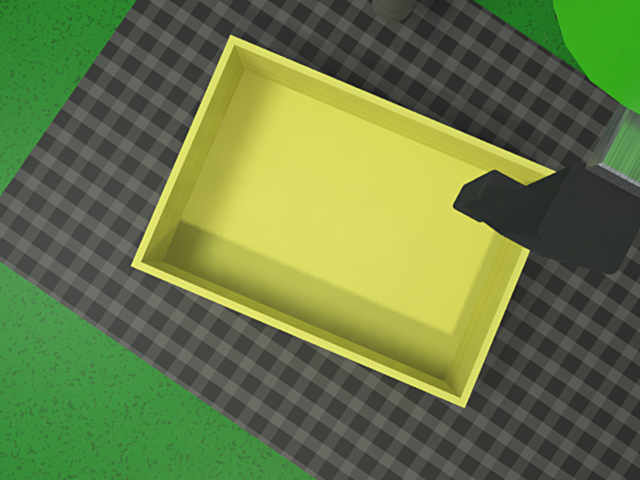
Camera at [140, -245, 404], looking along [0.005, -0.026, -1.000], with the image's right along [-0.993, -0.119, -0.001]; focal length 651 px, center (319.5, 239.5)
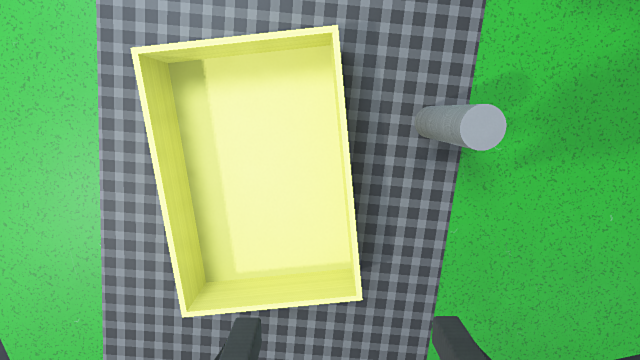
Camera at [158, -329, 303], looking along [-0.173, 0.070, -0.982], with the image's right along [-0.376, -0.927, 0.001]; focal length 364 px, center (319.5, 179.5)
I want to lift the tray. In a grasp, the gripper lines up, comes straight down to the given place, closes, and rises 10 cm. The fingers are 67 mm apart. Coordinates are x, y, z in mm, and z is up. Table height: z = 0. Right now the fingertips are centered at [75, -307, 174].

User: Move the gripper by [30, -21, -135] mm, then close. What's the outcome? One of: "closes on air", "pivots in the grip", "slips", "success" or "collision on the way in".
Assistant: success

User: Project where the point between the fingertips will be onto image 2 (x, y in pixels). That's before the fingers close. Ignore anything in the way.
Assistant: [345, 178]

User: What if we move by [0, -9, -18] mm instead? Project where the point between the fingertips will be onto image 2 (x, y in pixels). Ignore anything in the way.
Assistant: [361, 299]

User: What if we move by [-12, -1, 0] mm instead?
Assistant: [360, 354]
